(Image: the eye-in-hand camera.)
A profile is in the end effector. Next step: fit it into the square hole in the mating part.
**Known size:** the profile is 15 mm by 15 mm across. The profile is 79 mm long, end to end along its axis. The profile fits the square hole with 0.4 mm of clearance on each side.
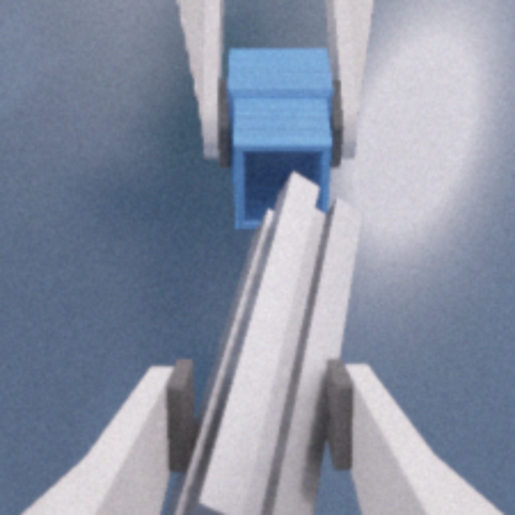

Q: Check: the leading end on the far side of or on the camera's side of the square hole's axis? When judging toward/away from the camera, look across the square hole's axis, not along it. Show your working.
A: Leading end at x=307, y=221, square hole at x=282, y=189
Gap along the axis ≈ 16.5 mm
Pushed straight in, it lands at x=304, y=178
Its miss has a component of 9.5 px towards the camera
Scale that way ≈ 4.35 px/mm
Offset = 9.5 / 4.35 = 2.2 mm
Answer: camera's side
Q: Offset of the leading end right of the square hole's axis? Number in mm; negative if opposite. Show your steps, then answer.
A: Leading end at x=307, y=221, square hole at x=282, y=189
Gap along the axis ≈ 16.5 mm
Pushed straight in, it lands at x=304, y=178
Its miss has a component of 22.5 px right
Scale that way ≈ 4.87 px/mm
Offset = 22.5 / 4.87 = 4.6 mm
Answer: 4.6
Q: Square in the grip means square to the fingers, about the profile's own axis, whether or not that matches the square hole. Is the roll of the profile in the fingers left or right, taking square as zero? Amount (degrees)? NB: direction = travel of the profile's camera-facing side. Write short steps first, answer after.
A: Across its leading end, its midline runs from x=273, y=202 to x=341, y=240
Square in the fingers, that would run from x=269, y=218 to x=346, y=225
So it's rolled about 29° right
Answer: right, 29°
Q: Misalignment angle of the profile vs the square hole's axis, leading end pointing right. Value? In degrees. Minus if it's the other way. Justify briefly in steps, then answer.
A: Leading end at x=307, y=221
50 mm back along its center line: x=265, y=399
If it were straight, that would be at x=323, y=402
The difference has a component of 57.5 px left
At about 6.67 px/mm, that's 57.5 / 6.67 = 8.6 mm
Its rear end leans asin(8.6 / 50) = 10° that way, so its leading end points right
Answer: 10
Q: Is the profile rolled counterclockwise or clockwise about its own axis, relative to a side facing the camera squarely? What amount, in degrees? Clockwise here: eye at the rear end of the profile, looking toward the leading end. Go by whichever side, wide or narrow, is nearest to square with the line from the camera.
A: clockwise, 19°
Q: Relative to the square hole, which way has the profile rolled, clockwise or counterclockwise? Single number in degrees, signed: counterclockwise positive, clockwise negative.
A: -29
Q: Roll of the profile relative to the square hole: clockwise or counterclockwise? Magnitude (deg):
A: clockwise, 29°
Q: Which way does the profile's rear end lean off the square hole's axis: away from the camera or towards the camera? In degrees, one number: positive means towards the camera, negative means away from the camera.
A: 1
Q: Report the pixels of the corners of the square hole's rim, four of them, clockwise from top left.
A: x=243, y=153, x=322, y=153, x=319, y=222, x=244, y=222
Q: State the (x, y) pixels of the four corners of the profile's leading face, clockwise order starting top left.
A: x=293, y=172, x=362, y=212, x=321, y=267, x=255, y=230
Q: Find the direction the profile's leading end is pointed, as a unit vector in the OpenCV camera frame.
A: [0.14, -0.68, 0.72]
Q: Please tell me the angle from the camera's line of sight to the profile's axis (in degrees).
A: 32°
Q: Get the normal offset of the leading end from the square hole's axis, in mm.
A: 5.1 mm
